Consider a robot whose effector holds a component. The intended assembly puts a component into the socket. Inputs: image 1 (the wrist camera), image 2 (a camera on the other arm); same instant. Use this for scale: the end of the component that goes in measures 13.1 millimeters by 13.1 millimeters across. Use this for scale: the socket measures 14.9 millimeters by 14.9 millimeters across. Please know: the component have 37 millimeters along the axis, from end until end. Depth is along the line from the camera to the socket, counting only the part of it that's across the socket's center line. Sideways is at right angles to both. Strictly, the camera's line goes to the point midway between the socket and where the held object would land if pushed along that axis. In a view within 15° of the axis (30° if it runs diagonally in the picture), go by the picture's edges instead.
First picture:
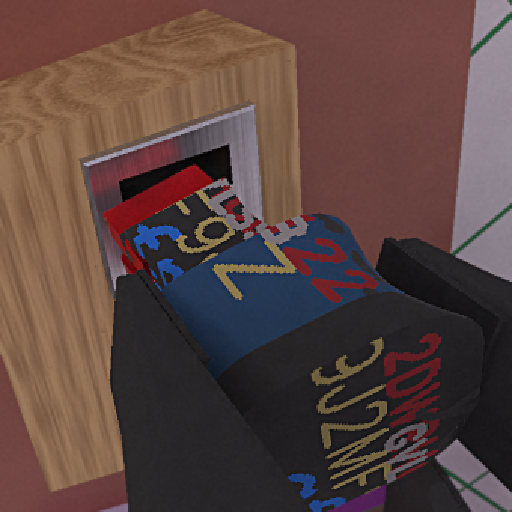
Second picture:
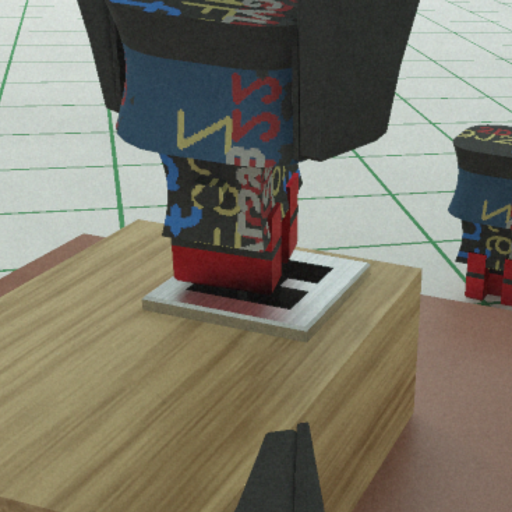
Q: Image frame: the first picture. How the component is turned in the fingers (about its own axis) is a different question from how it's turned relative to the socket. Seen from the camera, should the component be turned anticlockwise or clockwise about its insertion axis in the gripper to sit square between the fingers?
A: Clockwise
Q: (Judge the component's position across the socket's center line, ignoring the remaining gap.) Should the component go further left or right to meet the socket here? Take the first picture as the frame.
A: right
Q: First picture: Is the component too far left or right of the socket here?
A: left
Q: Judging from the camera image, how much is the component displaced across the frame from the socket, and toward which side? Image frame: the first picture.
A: 3.2 mm toward the left
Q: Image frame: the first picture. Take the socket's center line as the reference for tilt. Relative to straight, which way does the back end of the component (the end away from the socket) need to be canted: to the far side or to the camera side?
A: Camera side
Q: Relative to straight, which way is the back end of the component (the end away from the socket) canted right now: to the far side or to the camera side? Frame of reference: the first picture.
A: Far side
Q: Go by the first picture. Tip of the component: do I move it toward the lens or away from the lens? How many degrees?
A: Away from the lens, 9°
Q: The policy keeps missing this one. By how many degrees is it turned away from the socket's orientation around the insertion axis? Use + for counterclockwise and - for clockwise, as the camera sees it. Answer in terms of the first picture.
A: 10°
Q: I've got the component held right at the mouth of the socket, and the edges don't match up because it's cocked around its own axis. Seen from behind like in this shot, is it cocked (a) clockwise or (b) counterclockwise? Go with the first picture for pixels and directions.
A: b
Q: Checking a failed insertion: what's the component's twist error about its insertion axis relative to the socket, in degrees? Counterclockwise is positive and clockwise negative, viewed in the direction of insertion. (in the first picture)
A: 10°
